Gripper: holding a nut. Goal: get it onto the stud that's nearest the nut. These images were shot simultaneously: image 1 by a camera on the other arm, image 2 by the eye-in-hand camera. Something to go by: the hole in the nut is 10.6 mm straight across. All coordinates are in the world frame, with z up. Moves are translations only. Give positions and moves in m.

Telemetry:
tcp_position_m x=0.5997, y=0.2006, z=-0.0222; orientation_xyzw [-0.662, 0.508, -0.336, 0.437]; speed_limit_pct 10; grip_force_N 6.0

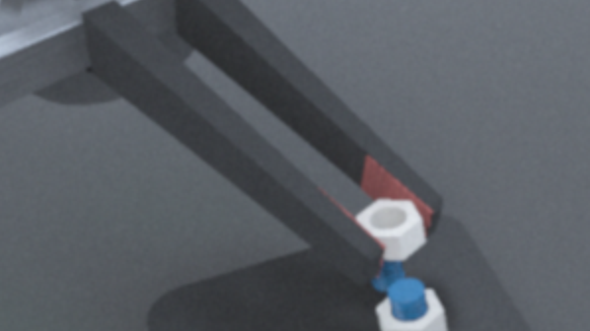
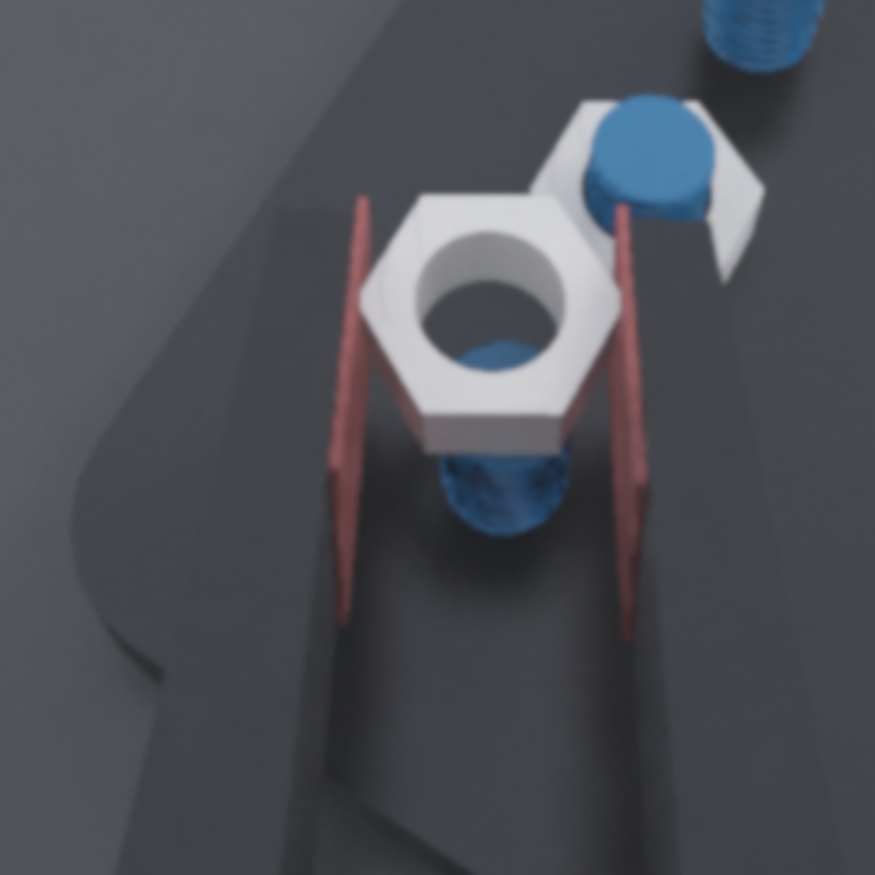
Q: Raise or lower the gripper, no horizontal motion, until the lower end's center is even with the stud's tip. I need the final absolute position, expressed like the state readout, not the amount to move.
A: x=0.5997, y=0.2006, z=-0.0224
